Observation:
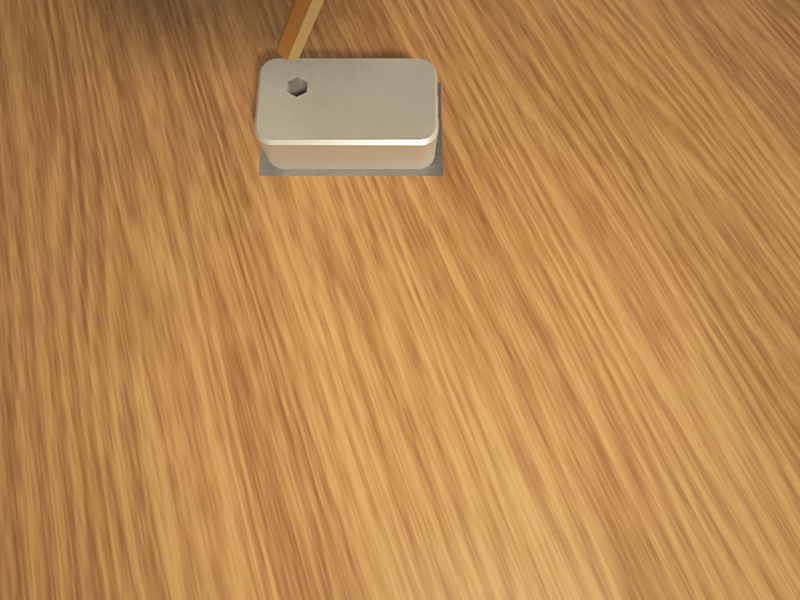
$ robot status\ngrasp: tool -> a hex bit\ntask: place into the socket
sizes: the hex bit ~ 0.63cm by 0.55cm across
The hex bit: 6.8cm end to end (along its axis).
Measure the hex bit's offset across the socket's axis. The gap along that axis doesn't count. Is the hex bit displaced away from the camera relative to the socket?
Yes
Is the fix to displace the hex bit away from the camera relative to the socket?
No
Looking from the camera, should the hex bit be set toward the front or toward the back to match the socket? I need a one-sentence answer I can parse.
It should be set toward the front.
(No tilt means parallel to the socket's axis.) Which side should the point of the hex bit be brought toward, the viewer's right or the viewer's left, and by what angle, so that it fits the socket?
The viewer's right, 29°
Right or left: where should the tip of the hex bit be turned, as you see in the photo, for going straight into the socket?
right
